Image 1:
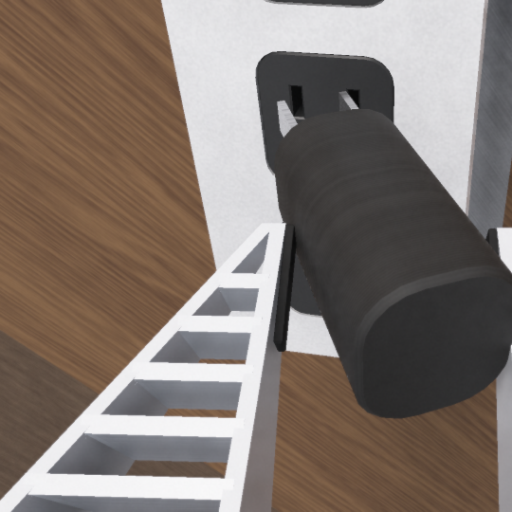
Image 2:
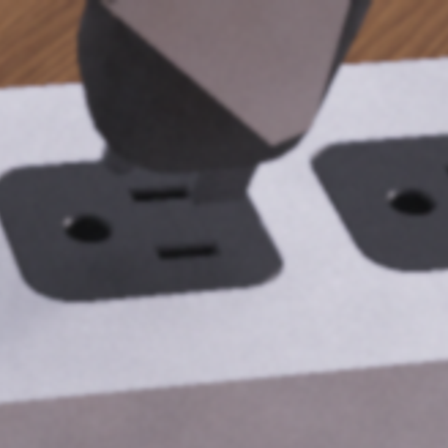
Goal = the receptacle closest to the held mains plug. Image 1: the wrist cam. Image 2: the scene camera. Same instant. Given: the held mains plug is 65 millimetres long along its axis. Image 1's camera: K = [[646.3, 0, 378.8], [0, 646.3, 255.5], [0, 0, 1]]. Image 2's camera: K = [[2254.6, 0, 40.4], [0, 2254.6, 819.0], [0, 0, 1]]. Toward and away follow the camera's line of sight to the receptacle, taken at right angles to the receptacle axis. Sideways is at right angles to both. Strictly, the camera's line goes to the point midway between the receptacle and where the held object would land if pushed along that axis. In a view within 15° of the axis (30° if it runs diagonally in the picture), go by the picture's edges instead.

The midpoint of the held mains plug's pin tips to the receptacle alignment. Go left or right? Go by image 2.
left
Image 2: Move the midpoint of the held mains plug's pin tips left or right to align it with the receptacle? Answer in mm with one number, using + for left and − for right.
3
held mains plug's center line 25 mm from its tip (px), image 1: (350, 196)
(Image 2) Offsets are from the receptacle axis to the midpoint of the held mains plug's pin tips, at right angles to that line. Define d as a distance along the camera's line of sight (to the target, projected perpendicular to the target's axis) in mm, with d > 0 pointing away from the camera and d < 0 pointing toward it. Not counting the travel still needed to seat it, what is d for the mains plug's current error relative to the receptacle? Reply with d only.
1
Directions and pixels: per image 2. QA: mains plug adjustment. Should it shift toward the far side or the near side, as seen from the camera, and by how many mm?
Near side, 1 mm
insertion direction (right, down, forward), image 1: [0.18, -0.60, 0.78]
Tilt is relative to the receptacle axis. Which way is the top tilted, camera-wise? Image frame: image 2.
Toward the camera.
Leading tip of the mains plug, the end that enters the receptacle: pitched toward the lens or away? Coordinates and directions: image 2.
Away
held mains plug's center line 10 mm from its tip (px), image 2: (182, 110)
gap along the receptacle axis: 10 mm
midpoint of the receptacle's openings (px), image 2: (134, 224)
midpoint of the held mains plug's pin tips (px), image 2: (166, 154)
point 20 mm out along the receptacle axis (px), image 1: (302, 170)
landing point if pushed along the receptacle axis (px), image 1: (325, 112)
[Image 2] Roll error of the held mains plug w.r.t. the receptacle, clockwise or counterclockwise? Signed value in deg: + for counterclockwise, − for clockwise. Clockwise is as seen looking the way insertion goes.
0
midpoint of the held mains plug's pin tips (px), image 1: (314, 132)
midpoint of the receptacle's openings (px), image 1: (326, 126)
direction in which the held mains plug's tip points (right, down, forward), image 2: [-0.14, 0.22, 0.97]
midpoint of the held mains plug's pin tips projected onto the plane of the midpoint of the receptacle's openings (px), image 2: (158, 222)
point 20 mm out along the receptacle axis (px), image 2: (149, 76)
